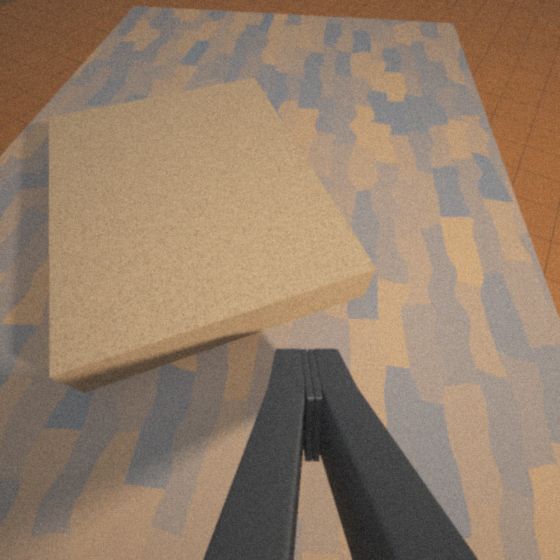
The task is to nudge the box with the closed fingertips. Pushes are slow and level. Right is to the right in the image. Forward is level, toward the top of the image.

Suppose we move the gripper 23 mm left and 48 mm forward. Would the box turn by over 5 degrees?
No
